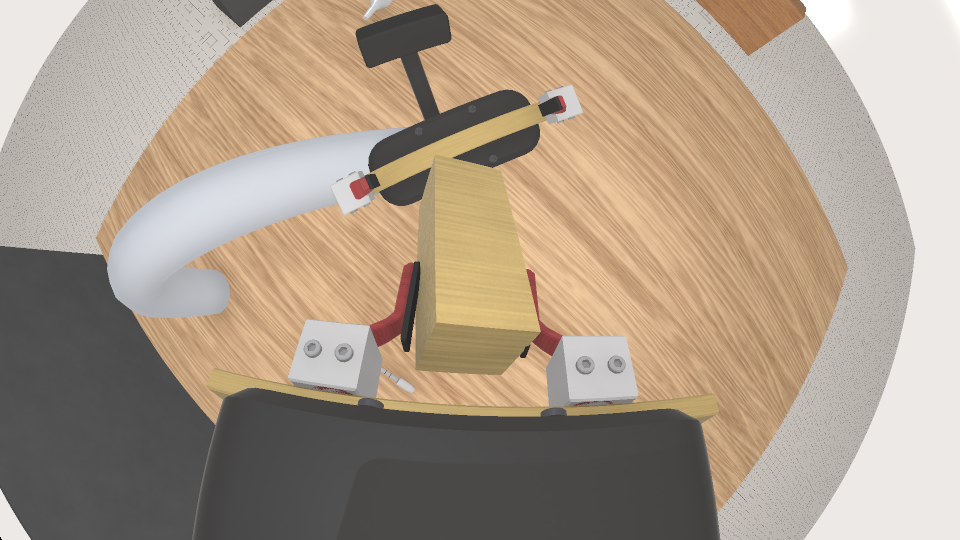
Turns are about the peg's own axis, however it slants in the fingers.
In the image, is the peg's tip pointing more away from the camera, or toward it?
away
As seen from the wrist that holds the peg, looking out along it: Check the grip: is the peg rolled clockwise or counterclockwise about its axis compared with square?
clockwise
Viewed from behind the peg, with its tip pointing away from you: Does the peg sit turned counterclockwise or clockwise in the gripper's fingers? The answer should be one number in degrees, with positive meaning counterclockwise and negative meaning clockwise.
-16
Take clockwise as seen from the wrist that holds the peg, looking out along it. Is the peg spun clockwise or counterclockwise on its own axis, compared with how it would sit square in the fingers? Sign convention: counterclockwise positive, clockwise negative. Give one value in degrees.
-16
